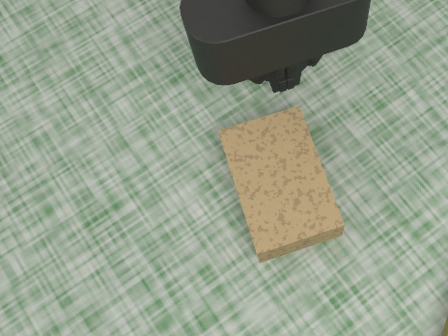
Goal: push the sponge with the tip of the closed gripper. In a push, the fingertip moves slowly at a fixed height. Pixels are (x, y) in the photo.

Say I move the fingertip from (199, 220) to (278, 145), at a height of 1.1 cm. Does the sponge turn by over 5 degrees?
Yes
